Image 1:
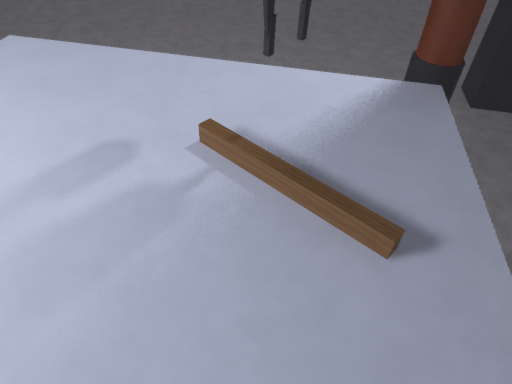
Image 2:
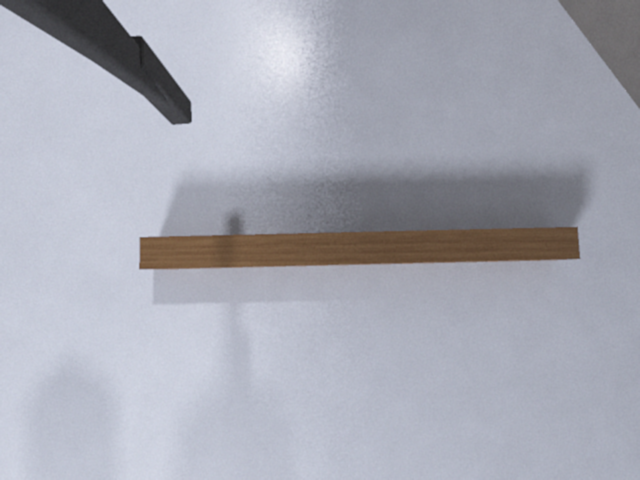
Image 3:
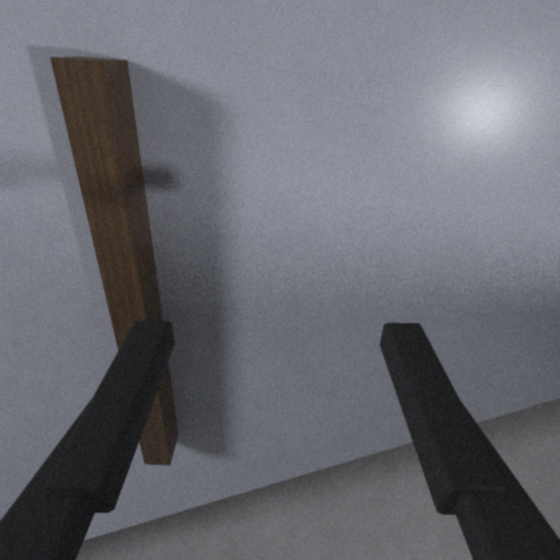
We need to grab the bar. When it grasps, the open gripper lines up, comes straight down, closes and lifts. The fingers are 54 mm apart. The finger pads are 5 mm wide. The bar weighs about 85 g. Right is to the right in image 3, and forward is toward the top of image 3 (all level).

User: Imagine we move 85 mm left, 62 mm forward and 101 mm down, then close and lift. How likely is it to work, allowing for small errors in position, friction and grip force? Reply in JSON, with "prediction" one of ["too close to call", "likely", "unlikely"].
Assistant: {"prediction": "too close to call"}

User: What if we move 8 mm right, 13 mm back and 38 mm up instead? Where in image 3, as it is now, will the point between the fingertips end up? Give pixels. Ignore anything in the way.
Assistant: (318, 518)

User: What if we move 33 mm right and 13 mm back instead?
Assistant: (396, 369)

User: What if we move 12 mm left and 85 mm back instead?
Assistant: (248, 503)

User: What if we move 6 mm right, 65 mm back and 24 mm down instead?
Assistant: (292, 415)

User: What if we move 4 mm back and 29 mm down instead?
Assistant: (278, 286)

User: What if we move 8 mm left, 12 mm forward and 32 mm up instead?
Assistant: (226, 400)
